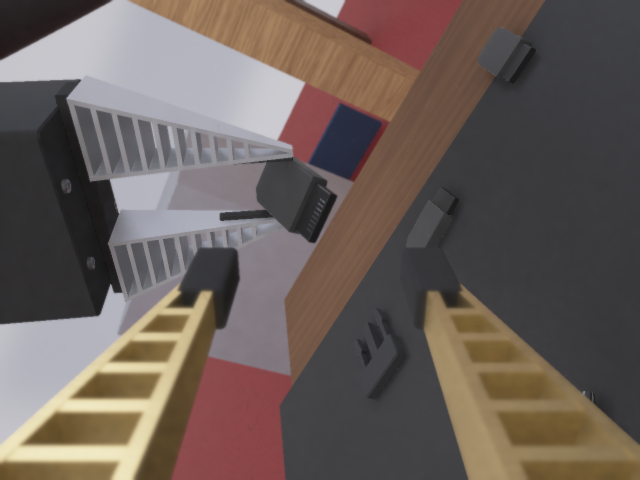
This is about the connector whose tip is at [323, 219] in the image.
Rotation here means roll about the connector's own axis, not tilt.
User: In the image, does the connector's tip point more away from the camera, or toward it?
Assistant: Toward
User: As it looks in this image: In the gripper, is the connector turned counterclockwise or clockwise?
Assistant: Clockwise
